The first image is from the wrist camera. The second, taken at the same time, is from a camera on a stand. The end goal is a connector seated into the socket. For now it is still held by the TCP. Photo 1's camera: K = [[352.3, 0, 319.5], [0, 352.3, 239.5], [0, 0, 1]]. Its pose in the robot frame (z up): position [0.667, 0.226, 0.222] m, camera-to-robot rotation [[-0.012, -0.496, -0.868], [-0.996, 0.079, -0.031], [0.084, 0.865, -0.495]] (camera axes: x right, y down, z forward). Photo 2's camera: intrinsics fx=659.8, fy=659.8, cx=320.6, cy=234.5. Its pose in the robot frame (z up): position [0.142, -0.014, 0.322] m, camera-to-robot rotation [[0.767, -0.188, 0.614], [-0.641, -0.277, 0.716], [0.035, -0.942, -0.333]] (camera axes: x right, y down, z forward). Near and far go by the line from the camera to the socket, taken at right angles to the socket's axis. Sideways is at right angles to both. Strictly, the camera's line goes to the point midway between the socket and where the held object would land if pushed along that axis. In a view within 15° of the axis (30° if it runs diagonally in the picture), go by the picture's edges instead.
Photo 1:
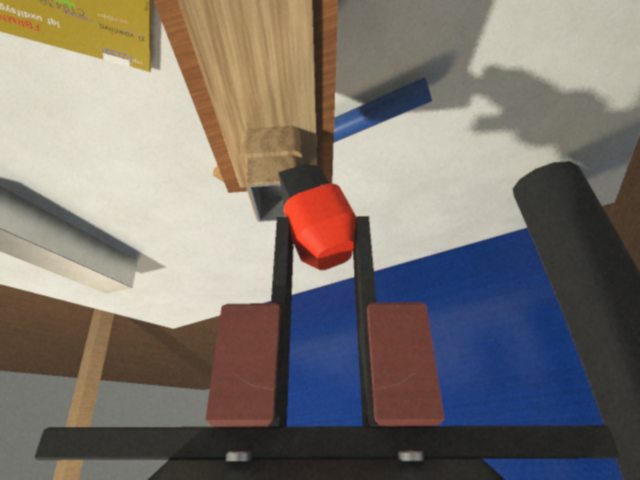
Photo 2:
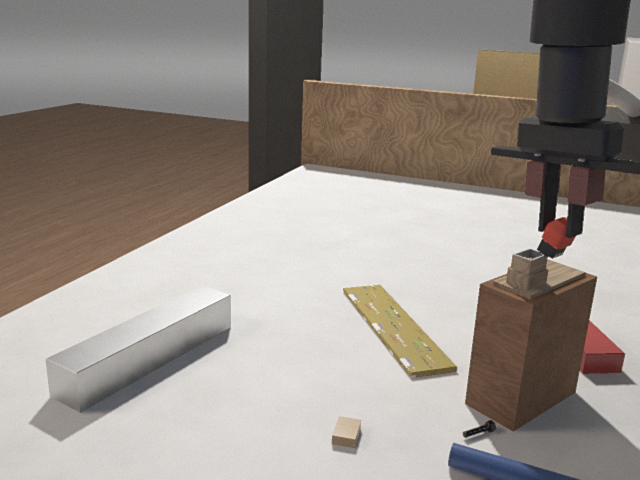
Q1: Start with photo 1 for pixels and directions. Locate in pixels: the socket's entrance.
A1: [275, 203]
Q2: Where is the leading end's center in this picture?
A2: [300, 185]
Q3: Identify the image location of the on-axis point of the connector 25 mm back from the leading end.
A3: [331, 248]
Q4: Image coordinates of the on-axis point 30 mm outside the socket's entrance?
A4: [277, 282]
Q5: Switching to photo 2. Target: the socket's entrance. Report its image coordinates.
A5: [530, 254]
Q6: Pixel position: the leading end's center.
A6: [550, 252]
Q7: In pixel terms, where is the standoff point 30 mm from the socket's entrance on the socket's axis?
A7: [536, 216]
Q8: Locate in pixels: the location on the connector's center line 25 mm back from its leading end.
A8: [564, 224]
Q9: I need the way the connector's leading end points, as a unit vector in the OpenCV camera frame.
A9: [-0.23, 0.82, 0.53]
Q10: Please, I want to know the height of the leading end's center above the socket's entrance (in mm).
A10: 2 mm
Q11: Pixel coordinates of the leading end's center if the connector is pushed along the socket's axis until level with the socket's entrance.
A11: [550, 254]
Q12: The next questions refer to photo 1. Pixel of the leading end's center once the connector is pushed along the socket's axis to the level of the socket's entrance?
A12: [300, 180]
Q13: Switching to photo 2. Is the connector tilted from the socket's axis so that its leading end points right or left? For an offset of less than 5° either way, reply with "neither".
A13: left
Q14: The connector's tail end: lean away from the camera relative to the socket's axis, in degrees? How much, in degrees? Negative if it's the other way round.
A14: -9
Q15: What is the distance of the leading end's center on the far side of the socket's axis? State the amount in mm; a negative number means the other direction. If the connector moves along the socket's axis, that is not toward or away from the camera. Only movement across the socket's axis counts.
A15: +5
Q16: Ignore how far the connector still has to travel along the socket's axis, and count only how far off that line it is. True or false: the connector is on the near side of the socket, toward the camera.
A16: False
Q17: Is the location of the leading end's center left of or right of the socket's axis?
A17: right
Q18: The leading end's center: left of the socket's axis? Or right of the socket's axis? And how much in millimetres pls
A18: right, 14 mm
